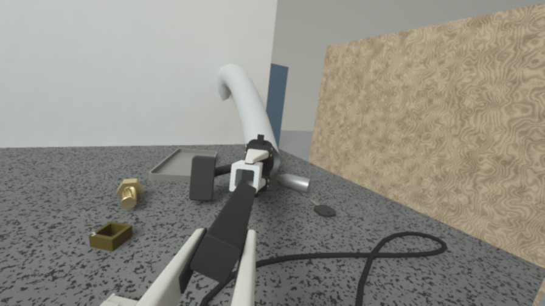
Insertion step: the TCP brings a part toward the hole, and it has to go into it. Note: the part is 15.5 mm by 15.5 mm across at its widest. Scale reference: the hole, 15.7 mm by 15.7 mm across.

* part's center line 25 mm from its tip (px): [240, 201]
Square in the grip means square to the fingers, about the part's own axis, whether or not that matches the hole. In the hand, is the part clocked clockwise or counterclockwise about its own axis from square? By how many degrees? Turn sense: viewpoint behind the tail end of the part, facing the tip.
26° clockwise
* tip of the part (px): [244, 192]
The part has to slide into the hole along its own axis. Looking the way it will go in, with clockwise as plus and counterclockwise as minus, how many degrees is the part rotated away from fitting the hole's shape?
+21°
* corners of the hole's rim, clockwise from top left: [236, 168], [254, 170], [252, 188], [234, 186]
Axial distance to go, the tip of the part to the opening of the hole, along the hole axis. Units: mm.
Unclear when looking along the axis: roughly 0 to 15 mm. A side view would settle it.
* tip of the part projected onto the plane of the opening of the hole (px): [245, 191]
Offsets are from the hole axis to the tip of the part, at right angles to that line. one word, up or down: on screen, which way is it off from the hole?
down
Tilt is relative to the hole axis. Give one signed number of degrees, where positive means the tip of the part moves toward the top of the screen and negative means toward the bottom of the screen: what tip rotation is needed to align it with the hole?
-3
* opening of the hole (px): [244, 178]
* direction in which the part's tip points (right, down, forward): [-0.01, -0.08, 1.00]
